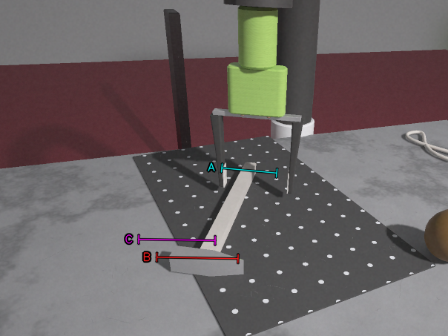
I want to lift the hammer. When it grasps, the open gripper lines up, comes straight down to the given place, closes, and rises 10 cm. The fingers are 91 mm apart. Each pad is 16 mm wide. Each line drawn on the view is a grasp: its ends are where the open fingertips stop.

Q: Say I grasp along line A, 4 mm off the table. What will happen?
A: It swings in the fingers, since they grip too far from its center of mass.
